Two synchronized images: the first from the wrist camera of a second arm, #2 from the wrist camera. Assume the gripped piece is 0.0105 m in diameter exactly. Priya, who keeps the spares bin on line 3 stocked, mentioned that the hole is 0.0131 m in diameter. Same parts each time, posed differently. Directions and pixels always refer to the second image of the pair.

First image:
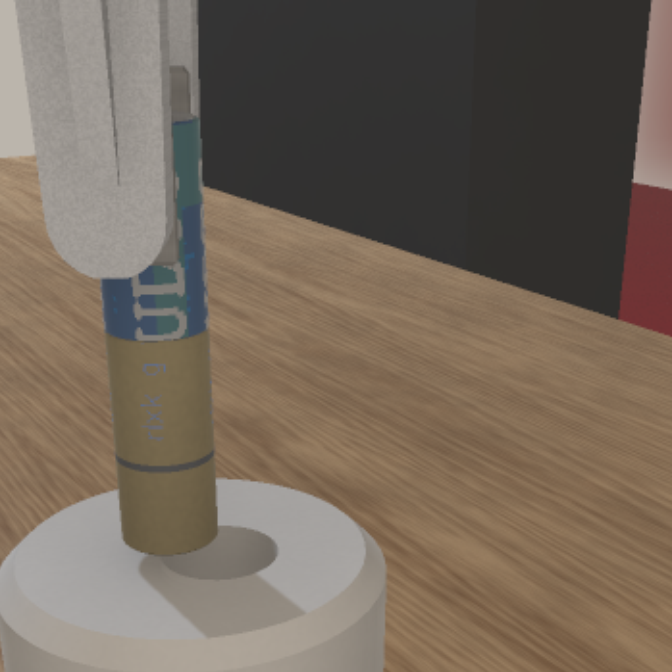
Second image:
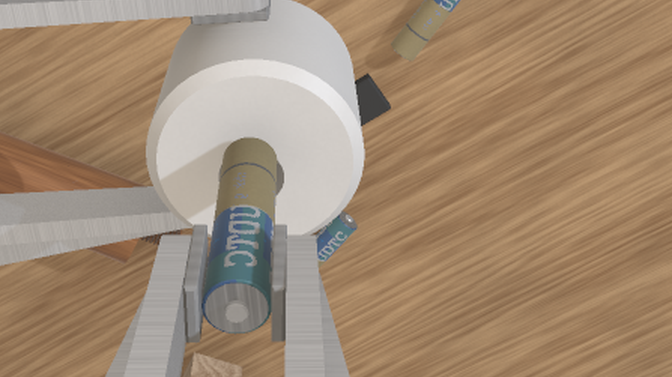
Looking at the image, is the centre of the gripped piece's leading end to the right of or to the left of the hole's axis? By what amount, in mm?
Left, 0.6 mm
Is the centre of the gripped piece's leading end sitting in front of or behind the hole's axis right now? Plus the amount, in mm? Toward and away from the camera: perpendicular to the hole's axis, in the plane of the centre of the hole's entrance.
In front, 5.3 mm
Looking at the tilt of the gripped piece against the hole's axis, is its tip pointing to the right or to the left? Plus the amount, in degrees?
0°
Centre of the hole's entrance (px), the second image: (251, 177)
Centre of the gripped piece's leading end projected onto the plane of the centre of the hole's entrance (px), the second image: (250, 154)
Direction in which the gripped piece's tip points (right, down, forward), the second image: [-0.07, -0.46, 0.89]

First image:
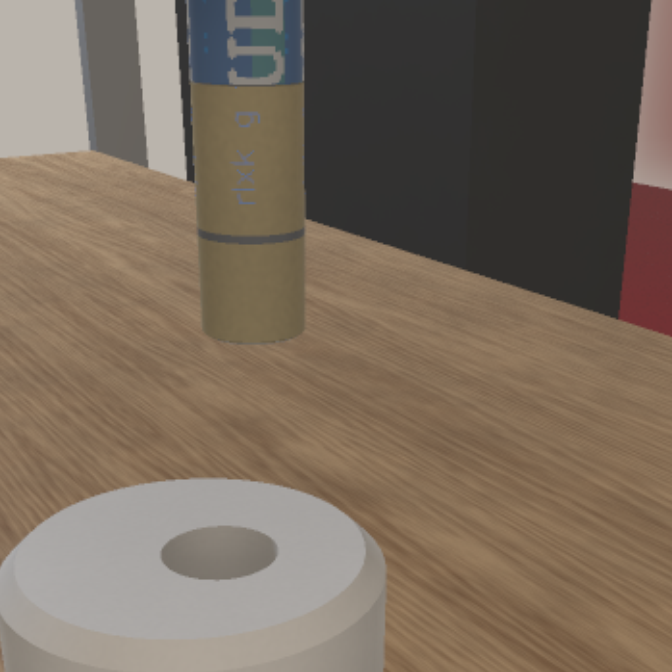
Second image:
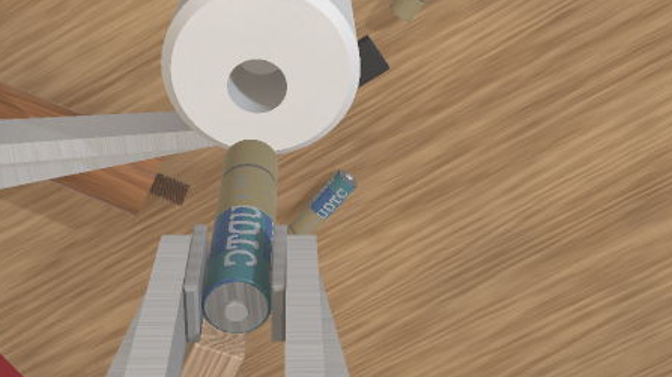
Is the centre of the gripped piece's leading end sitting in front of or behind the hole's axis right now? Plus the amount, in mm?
Behind, 4.5 mm
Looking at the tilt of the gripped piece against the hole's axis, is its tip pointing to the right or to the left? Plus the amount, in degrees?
0°
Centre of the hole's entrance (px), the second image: (257, 86)
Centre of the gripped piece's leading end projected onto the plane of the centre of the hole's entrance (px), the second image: (256, 104)
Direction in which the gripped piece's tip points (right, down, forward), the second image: [-0.07, -0.45, 0.89]

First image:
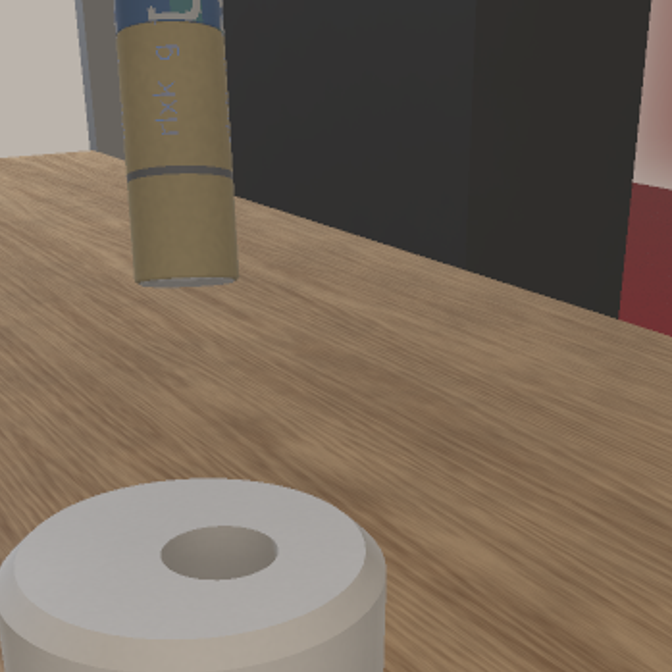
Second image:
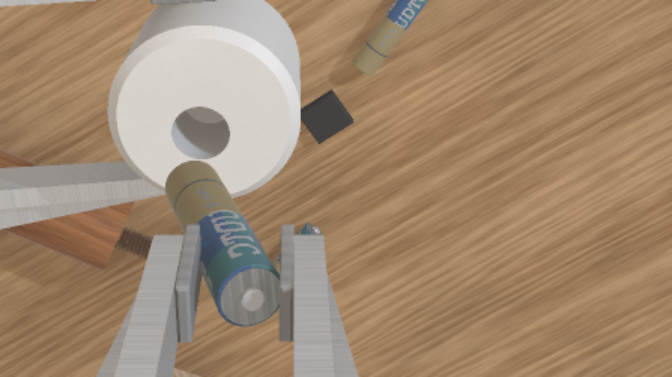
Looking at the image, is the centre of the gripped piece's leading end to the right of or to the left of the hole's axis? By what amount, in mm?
Right, 0.7 mm
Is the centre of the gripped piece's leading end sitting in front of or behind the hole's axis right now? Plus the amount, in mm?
In front, 2.5 mm
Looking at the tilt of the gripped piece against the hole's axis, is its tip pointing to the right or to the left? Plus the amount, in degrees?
Left, 16°
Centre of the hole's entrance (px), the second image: (200, 133)
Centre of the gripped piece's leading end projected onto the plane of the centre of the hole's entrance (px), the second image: (206, 124)
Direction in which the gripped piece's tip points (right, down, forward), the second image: [-0.38, -0.31, 0.87]
